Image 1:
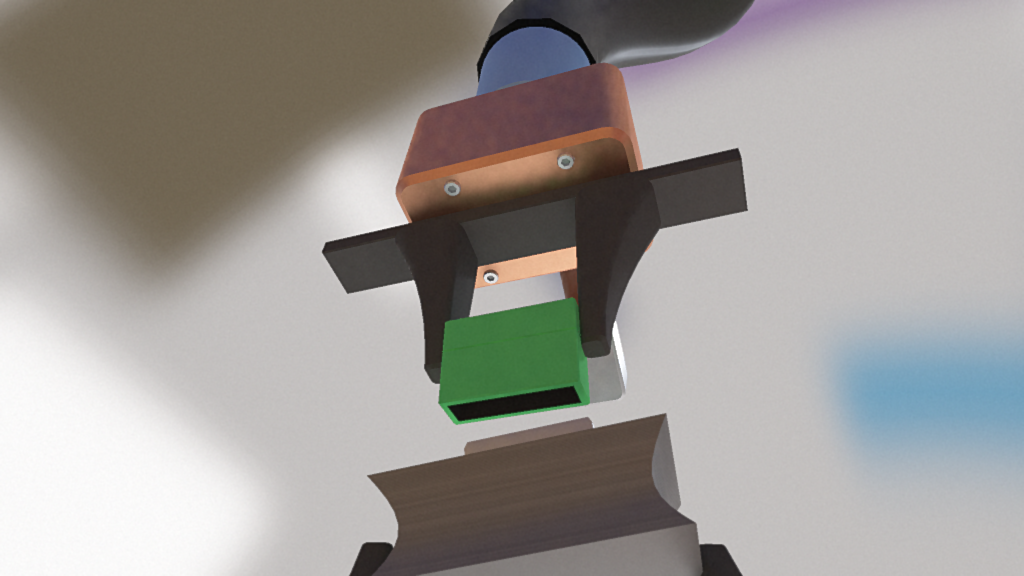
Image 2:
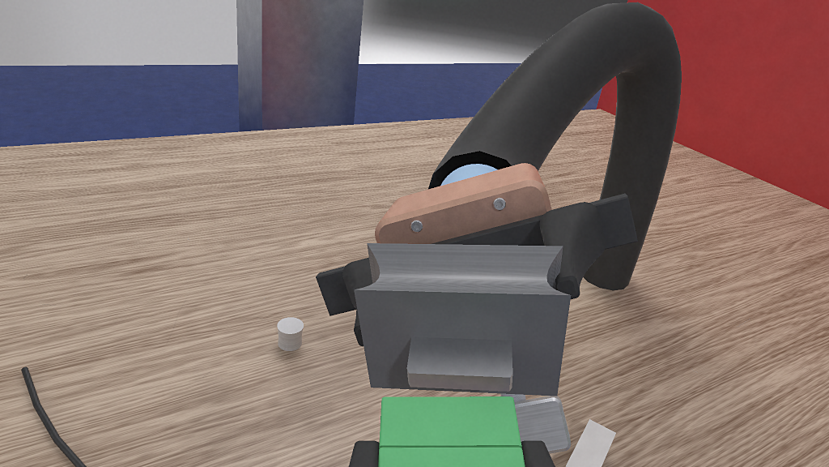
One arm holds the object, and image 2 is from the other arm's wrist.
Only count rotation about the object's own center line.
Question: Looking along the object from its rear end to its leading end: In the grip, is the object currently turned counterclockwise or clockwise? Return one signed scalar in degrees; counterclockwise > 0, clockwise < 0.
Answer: 15.1
